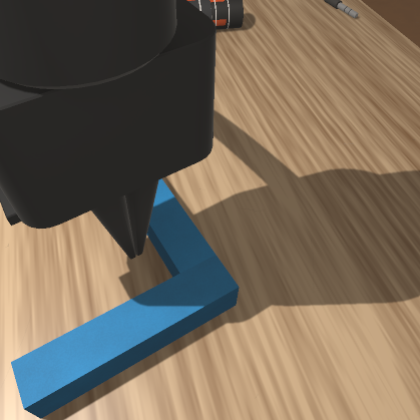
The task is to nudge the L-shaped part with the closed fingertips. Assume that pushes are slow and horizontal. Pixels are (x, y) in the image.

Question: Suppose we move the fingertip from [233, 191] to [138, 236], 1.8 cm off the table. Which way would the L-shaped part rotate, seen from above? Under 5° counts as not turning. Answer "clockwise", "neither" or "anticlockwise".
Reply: anticlockwise

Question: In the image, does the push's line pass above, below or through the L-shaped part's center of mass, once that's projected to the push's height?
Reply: Above it

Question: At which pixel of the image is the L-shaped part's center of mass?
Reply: [147, 271]

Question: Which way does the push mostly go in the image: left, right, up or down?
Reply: left
